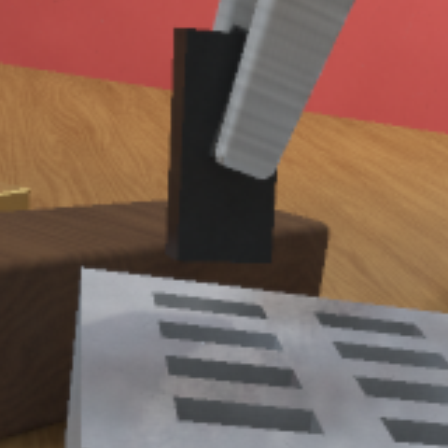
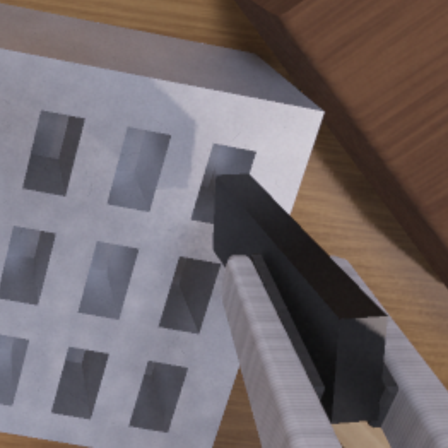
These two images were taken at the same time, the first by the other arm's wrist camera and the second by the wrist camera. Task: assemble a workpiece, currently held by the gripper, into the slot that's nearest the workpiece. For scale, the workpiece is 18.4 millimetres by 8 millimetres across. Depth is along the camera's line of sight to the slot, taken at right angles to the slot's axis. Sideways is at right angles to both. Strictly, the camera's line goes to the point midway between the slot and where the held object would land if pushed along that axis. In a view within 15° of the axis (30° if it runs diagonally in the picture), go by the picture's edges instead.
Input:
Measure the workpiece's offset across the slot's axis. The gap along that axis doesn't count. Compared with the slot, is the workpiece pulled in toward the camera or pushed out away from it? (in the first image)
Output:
Pulled in
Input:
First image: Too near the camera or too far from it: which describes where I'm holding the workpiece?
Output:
Too near the camera.
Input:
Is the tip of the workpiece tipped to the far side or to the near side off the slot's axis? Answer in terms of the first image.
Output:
near side
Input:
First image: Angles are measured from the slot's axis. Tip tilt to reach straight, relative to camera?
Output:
3° away from the camera.
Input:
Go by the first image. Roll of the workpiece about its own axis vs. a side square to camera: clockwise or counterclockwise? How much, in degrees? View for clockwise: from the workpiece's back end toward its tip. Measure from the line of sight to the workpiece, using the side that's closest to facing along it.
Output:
18° counterclockwise
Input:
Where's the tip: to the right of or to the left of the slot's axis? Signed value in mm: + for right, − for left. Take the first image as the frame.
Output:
1
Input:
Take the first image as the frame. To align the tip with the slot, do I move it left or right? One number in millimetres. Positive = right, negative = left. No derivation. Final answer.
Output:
-1
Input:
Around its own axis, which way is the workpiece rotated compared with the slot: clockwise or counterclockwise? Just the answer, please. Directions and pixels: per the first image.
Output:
counterclockwise
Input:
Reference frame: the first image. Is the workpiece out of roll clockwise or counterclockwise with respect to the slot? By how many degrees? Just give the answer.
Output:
12° counterclockwise
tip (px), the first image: (218, 258)
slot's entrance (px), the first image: (209, 305)
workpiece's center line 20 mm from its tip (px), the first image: (224, 150)
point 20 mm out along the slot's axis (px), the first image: (223, 202)
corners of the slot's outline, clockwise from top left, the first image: (152, 291), (260, 305), (268, 319), (155, 305)
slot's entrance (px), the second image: (223, 186)
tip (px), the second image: (230, 211)
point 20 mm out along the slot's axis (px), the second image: (261, 245)
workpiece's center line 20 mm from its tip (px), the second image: (282, 275)
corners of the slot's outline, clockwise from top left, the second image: (213, 143), (256, 151), (232, 227), (190, 219)
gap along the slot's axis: 10 mm
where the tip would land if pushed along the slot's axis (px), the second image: (214, 185)
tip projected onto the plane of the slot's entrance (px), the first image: (212, 308)
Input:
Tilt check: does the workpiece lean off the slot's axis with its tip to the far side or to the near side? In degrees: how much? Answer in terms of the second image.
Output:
0°
